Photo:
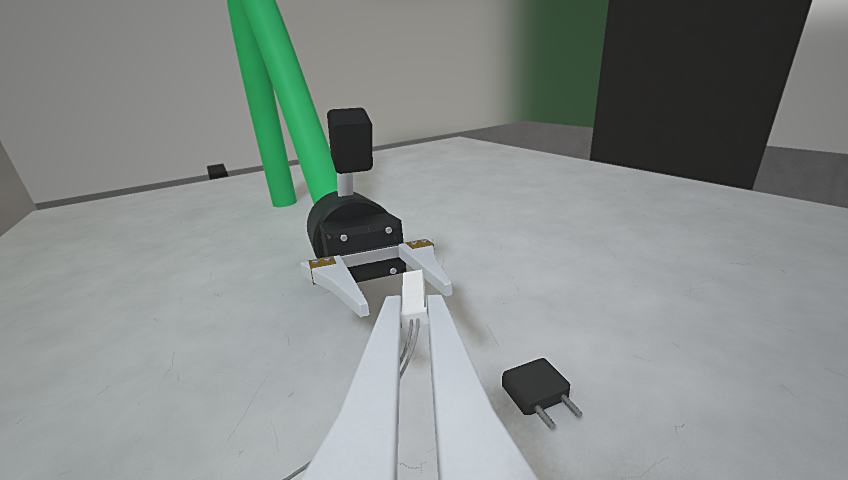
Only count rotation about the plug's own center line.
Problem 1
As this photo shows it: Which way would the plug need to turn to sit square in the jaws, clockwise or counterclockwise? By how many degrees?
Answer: clockwise, 10 degrees
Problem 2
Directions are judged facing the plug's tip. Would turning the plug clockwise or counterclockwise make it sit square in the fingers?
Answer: counterclockwise
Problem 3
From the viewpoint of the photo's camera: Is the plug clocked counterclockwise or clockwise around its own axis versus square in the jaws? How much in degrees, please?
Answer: counterclockwise, 10 degrees
